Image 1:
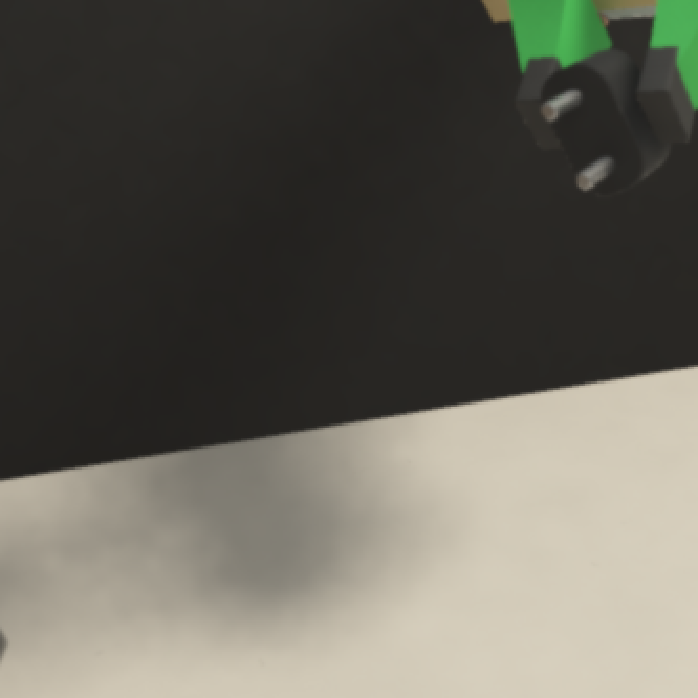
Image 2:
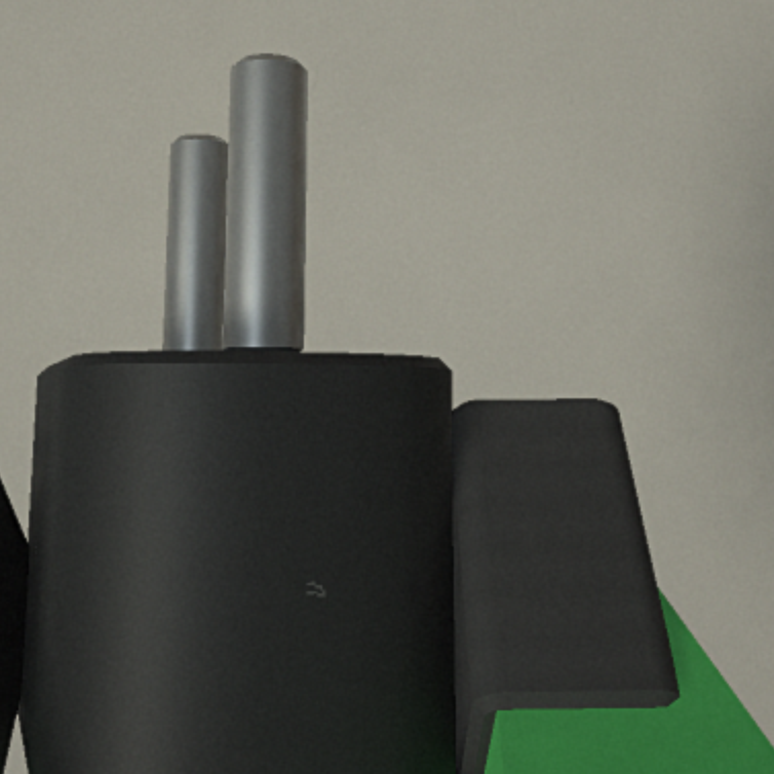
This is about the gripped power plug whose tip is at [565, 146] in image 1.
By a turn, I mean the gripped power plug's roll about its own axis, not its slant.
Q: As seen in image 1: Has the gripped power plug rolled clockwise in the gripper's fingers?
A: no
